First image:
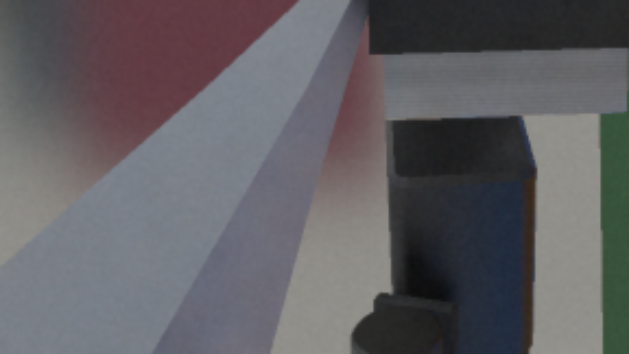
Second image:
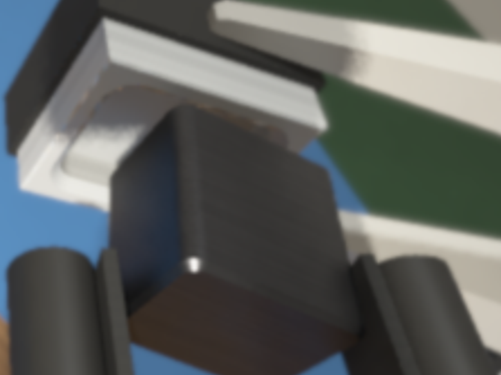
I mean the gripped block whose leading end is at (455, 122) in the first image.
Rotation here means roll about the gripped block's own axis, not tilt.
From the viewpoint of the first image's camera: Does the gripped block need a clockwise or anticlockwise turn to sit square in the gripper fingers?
Clockwise

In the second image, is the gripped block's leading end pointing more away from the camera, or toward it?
Away
